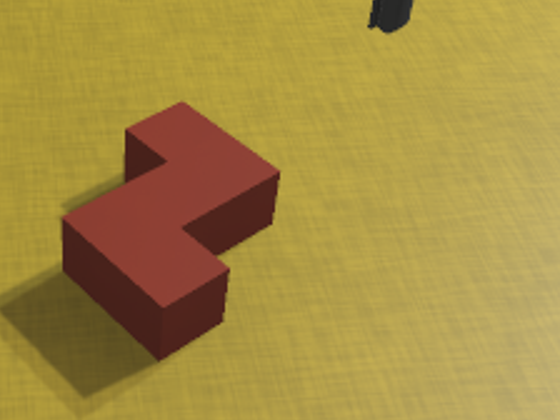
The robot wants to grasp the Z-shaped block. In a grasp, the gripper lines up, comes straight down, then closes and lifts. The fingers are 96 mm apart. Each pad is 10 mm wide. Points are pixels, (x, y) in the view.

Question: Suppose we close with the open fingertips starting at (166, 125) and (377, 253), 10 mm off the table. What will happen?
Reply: It slips out as the fingers close.
